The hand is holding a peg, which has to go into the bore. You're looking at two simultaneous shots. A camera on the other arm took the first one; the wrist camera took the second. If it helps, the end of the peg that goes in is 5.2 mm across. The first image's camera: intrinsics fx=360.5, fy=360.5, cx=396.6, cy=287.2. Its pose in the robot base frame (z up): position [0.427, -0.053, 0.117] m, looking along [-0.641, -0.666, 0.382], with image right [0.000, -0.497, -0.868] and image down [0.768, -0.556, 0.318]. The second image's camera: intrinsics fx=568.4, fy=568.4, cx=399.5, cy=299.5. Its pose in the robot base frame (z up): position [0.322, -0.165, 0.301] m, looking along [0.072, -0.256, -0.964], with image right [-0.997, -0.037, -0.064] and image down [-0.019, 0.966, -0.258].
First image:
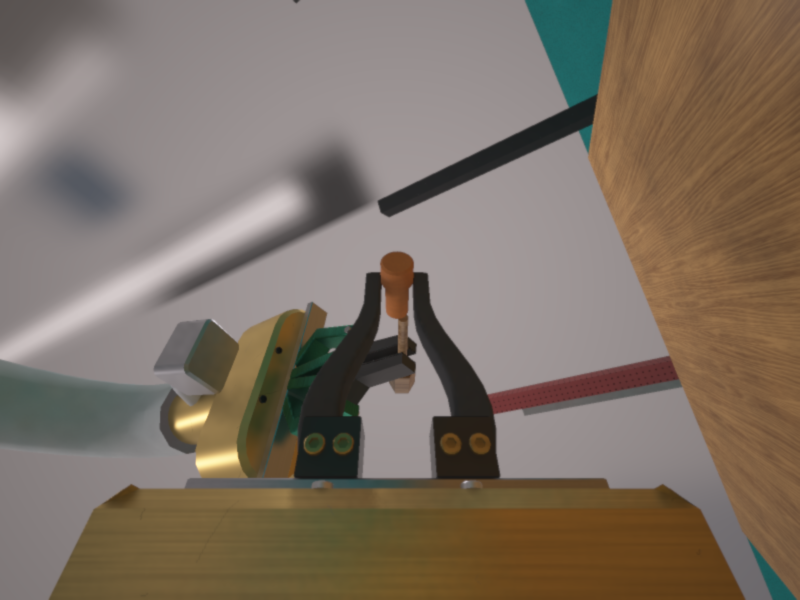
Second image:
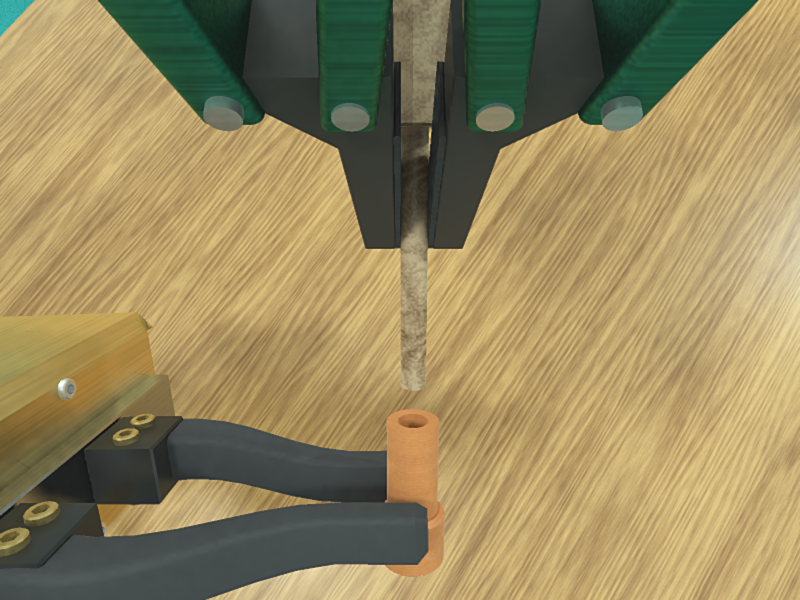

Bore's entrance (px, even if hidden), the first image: [397, 309]
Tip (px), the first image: [403, 317]
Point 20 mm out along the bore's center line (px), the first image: [397, 332]
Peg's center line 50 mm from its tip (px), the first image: [402, 366]
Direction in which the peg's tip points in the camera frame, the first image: [0.00, -0.64, -0.77]
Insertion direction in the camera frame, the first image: [0.00, -0.64, -0.77]
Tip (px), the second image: [413, 385]
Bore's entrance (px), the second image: [412, 420]
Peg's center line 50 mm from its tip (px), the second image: [414, 127]
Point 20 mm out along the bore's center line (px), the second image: [413, 325]
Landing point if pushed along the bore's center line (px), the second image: [413, 414]
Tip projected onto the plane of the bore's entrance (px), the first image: [403, 309]
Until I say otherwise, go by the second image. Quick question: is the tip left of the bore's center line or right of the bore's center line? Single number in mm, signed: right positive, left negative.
0.0
